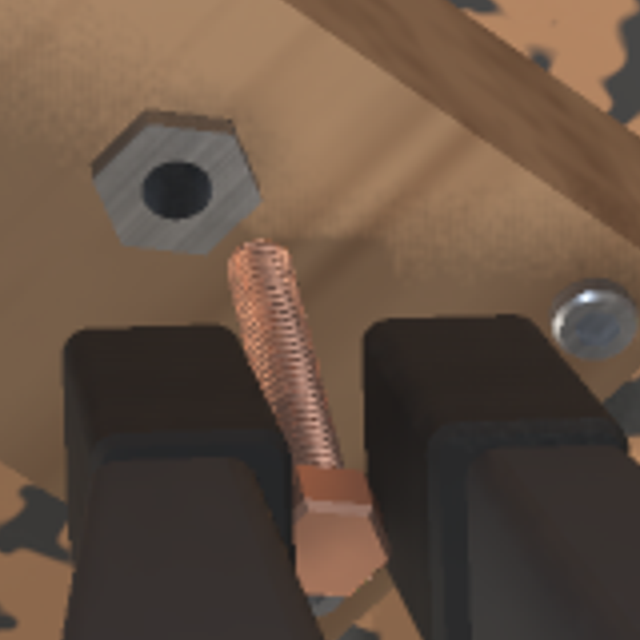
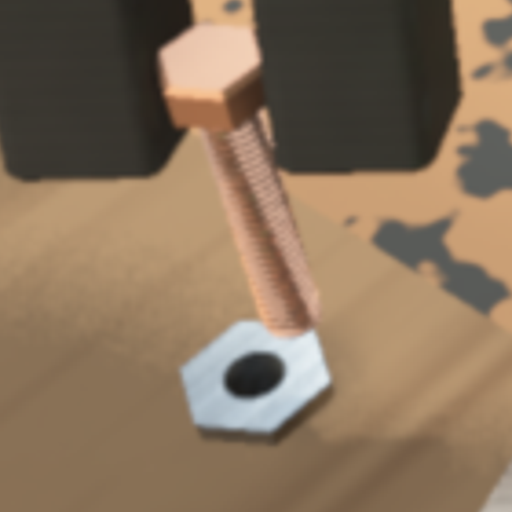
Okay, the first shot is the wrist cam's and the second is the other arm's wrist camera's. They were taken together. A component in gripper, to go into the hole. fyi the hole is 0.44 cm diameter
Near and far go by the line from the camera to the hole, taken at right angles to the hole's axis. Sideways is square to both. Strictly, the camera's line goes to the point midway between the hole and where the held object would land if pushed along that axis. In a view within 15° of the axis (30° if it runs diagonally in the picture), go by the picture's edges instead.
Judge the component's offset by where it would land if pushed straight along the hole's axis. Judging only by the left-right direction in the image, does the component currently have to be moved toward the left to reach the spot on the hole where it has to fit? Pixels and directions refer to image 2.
Yes
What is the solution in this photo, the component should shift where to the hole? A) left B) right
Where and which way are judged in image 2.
A
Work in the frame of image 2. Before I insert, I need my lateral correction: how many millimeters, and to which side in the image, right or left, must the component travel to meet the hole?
3.7 mm, left
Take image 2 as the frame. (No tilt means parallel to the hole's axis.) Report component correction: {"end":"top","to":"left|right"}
{"end":"top","to":"left"}
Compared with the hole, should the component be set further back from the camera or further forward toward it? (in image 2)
Further back
